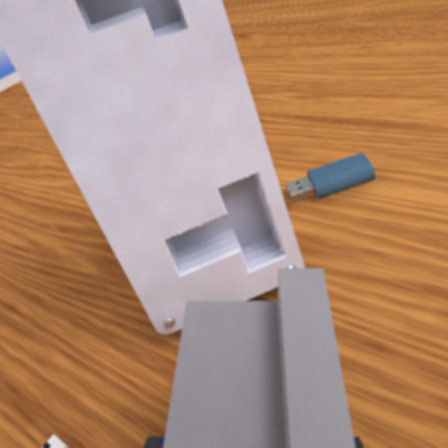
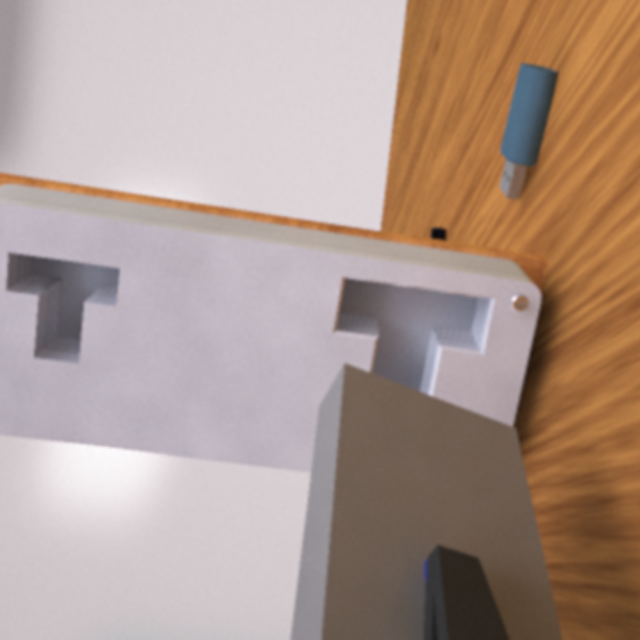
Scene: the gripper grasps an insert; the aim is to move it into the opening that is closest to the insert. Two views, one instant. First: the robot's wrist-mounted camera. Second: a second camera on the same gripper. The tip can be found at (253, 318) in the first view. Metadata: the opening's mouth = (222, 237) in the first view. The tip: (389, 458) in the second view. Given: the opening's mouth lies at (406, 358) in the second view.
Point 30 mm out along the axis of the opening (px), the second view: (417, 418)
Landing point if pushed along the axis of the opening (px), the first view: (217, 222)
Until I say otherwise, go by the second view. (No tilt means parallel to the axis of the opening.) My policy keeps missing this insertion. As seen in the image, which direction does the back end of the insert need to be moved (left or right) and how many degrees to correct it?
Right, 5 degrees
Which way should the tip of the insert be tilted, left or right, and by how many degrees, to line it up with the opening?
Left, 5 degrees
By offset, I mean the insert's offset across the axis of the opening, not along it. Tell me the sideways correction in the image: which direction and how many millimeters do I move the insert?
Right, 6.6 mm
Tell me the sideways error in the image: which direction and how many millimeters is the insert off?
Left, 6.6 mm
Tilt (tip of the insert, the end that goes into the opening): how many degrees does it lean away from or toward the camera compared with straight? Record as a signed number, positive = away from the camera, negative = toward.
-15°
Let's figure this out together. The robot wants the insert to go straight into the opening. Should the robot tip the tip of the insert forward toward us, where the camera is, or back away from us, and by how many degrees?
Back away from us, 15 degrees.
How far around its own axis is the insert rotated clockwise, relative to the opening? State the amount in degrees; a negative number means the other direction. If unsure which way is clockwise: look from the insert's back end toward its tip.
+16
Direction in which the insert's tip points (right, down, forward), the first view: [0.00, -0.46, 0.89]
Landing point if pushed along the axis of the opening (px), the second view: (378, 354)
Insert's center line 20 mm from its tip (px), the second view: (390, 556)
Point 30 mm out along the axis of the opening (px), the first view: (244, 294)
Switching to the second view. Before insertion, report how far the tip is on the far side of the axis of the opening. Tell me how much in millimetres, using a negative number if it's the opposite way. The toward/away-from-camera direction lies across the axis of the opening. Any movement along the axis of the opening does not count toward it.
-2.2
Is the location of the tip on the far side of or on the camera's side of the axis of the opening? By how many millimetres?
2.2 mm to the camera's side
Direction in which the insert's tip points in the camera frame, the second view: [0.00, -0.46, 0.89]
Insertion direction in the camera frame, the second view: [-0.06, -0.21, 0.98]
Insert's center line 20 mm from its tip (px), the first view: (253, 388)
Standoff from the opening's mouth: 46.9 mm
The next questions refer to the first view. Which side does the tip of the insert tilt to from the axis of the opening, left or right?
Right
